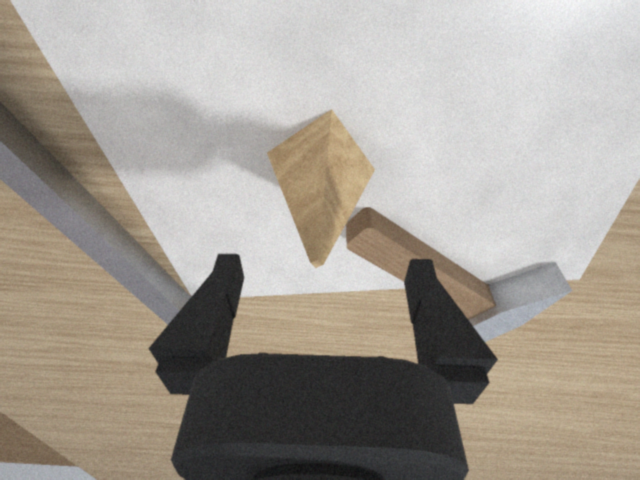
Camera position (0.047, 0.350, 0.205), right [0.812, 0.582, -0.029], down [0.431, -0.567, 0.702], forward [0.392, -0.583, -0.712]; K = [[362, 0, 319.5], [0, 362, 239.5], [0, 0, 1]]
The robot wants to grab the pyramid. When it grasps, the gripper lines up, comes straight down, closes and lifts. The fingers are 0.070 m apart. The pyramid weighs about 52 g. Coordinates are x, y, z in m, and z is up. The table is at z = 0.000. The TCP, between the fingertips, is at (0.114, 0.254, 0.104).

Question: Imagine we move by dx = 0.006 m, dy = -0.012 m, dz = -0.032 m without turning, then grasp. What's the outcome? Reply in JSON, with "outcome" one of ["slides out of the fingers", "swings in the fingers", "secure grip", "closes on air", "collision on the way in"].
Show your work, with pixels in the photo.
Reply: Open fingertips: (254, 236) and (390, 240)
Their height above the table: 0.072 m
Way in: clear.
The fingers overlap it by 0.018 m from their tips.
Width at the pads: 0.018 m
Once gripped, the pads press on it about 20° from head-on.
Weight: about 52 g
Center of mass: (320, 183), 0.000 m horizontally from the middle of where it's gripped
The pads can hold that.
Answer: {"outcome": "secure grip"}

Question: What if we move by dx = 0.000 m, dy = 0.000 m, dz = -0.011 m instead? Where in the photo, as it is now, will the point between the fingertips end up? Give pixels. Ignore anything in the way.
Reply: (324, 249)

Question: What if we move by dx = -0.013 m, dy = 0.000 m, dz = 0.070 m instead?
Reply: (281, 443)

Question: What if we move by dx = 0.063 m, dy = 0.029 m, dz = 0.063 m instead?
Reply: (529, 447)

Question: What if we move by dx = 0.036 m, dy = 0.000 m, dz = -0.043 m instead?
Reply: (379, 235)

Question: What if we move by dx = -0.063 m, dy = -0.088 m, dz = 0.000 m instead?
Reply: (118, 310)

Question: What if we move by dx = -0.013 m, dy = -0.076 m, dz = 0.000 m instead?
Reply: (221, 332)

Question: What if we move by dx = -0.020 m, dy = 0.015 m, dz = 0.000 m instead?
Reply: (305, 227)

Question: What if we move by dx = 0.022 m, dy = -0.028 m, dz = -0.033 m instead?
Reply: (328, 266)
